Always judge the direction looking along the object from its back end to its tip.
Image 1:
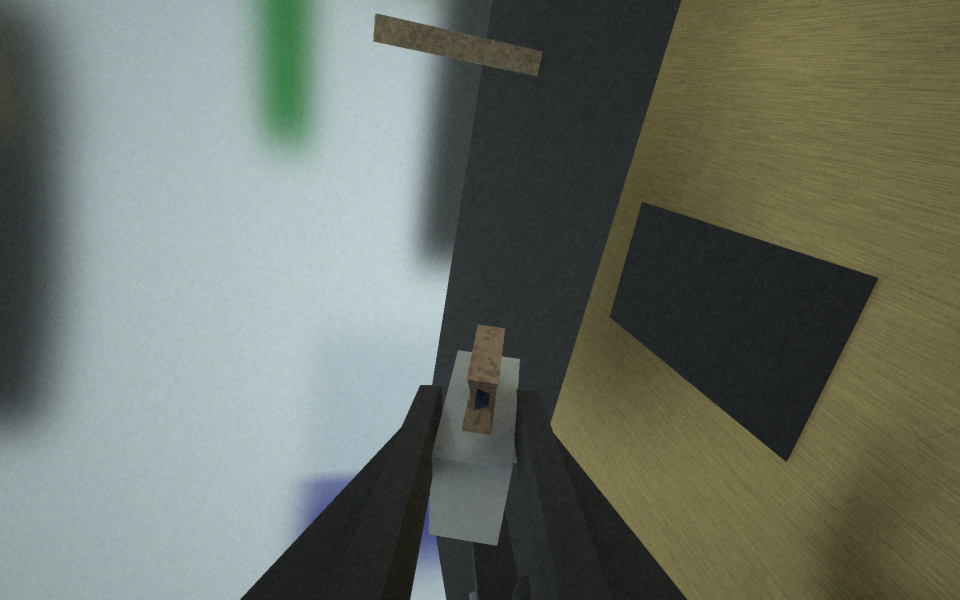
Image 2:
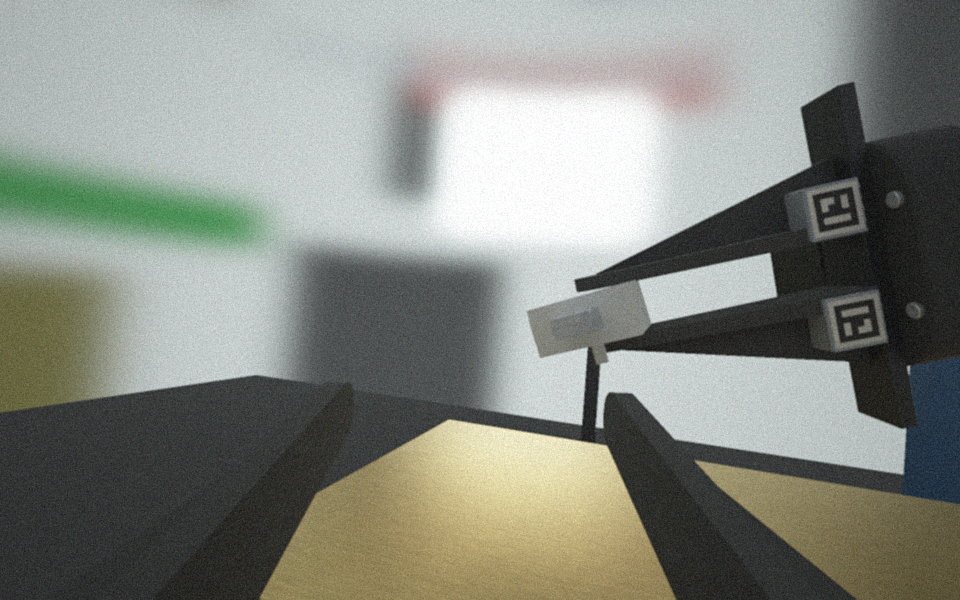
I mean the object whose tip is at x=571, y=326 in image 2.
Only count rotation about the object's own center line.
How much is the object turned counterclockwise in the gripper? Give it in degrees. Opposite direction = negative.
-5.5

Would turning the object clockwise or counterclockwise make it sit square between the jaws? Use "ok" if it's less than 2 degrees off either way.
counterclockwise
